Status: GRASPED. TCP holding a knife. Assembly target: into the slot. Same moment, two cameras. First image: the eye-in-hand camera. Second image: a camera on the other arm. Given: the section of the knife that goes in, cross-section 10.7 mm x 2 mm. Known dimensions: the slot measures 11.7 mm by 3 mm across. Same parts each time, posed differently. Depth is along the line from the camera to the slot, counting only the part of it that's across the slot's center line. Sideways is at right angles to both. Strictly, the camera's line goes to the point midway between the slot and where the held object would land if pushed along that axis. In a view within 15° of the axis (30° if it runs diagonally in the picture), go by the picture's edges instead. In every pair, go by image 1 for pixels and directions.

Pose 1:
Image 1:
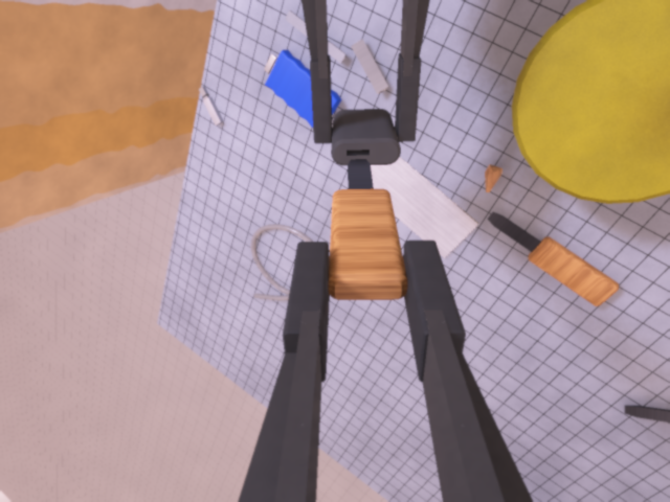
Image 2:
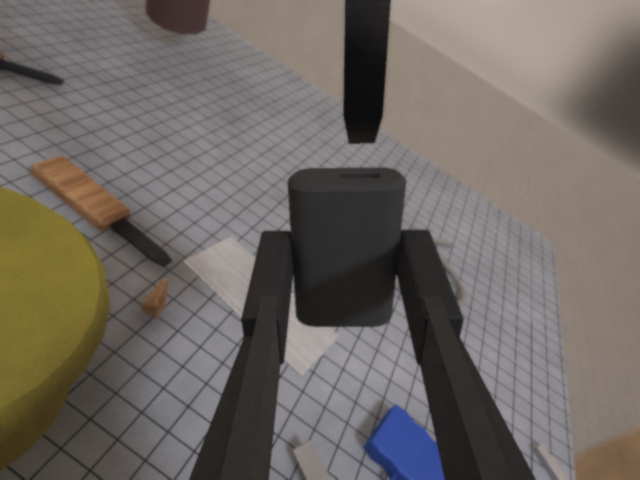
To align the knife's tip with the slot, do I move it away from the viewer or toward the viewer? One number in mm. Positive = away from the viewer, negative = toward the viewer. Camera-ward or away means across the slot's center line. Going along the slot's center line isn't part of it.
0.0
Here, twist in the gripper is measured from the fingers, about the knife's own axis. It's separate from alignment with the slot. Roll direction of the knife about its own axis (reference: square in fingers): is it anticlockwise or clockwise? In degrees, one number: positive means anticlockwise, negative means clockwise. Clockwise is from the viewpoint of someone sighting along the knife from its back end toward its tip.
0
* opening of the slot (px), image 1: (358, 152)

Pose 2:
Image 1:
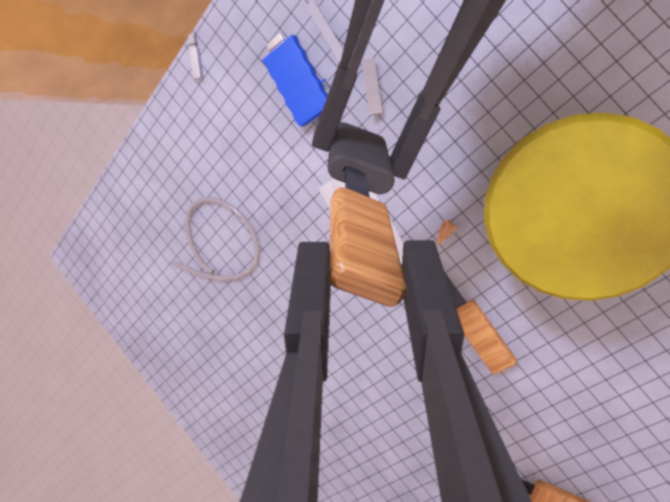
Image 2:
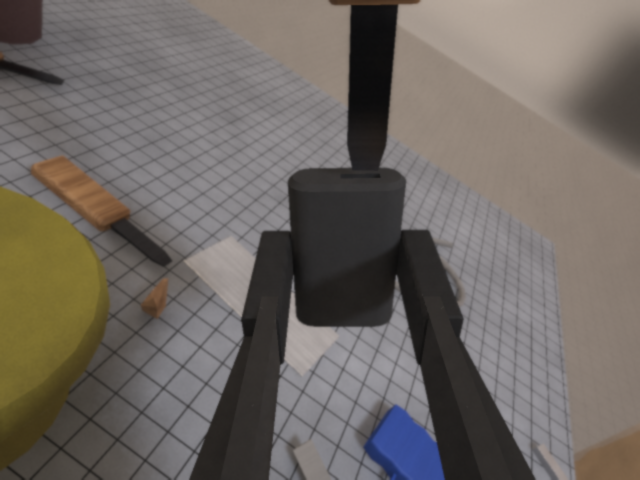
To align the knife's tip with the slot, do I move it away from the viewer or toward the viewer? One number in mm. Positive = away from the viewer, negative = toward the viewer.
3.2
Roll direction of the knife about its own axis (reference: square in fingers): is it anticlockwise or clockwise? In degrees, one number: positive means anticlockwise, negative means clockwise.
-24
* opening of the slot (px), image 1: (354, 172)

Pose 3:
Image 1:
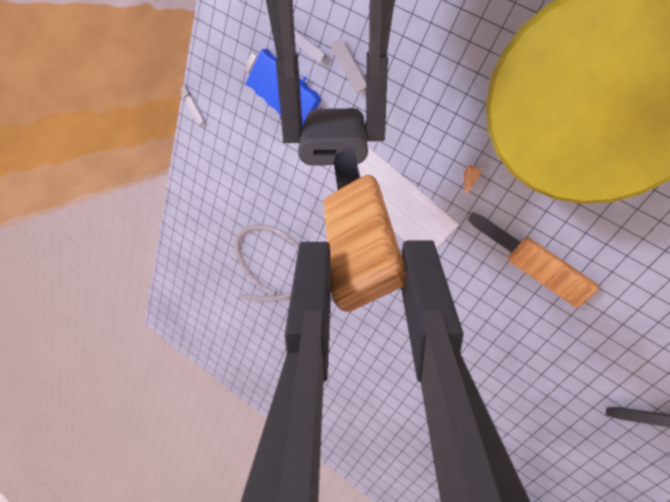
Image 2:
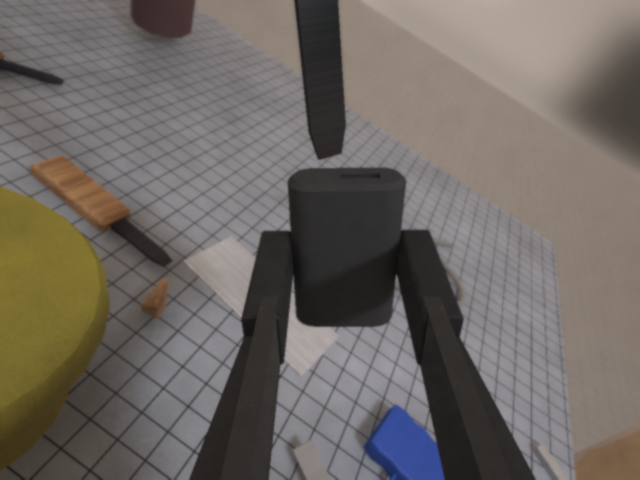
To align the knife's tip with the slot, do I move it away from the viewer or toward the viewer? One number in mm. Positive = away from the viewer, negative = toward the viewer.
3.7
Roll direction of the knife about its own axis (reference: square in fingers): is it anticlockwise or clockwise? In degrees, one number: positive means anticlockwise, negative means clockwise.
30
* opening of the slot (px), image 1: (324, 152)

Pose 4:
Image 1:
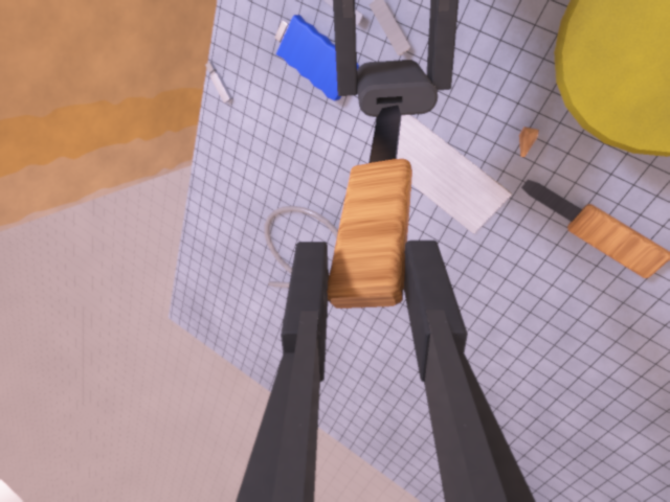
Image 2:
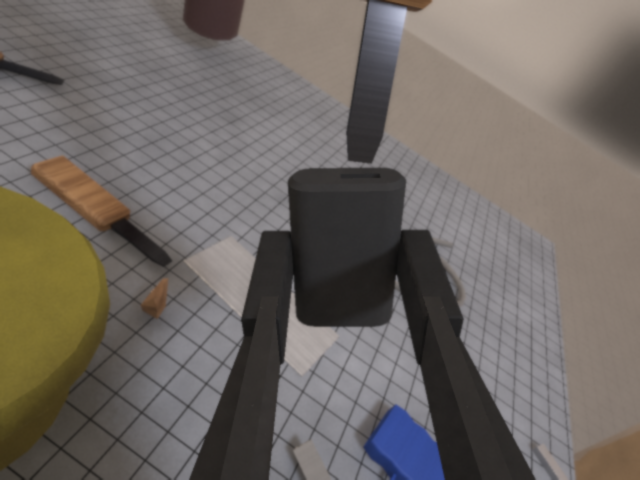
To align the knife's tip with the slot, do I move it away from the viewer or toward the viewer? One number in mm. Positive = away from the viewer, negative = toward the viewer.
-2.2
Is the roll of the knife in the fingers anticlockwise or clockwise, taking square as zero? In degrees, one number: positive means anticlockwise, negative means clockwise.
16
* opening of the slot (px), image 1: (389, 100)
